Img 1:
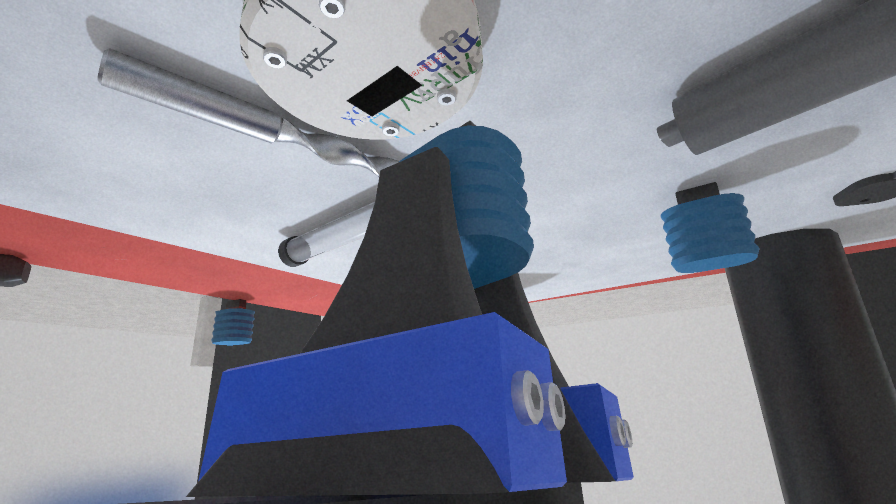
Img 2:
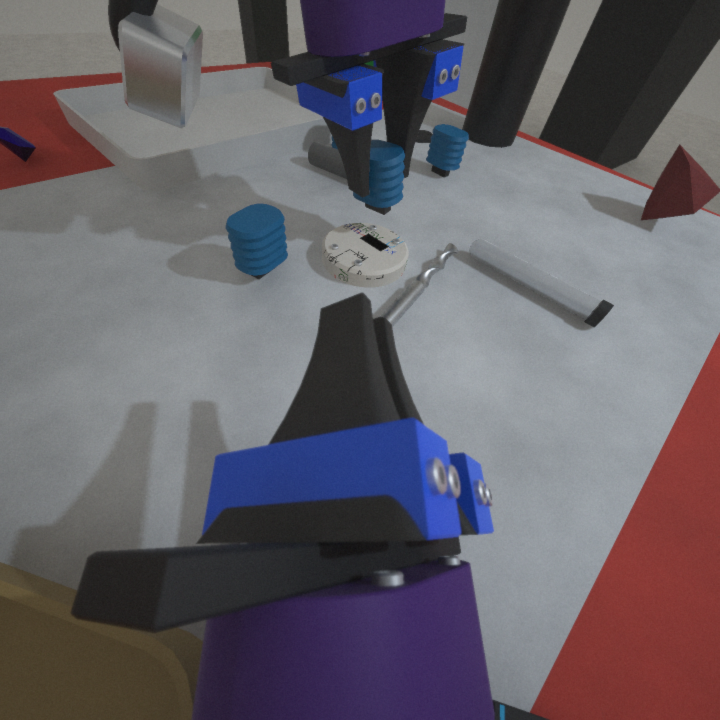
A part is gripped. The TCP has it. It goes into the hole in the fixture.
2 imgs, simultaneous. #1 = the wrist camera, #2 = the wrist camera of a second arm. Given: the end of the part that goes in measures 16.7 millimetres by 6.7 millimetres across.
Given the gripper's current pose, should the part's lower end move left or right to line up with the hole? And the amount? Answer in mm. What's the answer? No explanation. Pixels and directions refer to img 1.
17.6 mm left
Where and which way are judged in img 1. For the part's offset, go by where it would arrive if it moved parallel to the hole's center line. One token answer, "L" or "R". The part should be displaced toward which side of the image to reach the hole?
L
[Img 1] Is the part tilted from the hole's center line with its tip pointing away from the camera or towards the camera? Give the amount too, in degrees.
9 degrees away
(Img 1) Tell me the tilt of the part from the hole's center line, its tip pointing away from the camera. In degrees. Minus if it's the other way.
9
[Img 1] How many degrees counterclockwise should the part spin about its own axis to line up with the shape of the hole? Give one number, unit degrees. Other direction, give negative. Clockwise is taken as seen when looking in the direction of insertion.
-2
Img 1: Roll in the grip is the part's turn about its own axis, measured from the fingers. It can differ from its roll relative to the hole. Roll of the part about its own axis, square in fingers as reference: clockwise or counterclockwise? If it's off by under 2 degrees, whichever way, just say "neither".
counterclockwise
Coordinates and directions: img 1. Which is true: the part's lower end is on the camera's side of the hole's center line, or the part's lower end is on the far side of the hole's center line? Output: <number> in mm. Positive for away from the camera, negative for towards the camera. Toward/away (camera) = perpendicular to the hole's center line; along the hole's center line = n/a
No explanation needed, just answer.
2.3
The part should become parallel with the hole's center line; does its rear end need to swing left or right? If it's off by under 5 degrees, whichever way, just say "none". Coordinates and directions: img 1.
none
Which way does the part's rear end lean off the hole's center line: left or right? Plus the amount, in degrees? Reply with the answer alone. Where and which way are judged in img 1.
1 degree left
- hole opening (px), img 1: (383, 93)
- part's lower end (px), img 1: (453, 142)
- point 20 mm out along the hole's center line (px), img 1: (382, 161)
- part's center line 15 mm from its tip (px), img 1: (455, 190)
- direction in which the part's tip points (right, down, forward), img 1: [-0.03, -0.88, 0.47]
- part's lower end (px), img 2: (377, 209)
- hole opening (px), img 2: (374, 242)
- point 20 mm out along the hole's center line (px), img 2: (378, 213)
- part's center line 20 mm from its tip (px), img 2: (377, 177)
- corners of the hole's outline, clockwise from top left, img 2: (359, 238), (368, 233), (389, 246), (380, 251)
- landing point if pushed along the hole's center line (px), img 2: (375, 227)
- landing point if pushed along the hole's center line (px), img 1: (451, 99)
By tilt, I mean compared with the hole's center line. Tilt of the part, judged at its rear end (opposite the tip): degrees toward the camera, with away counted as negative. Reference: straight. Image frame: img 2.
3°
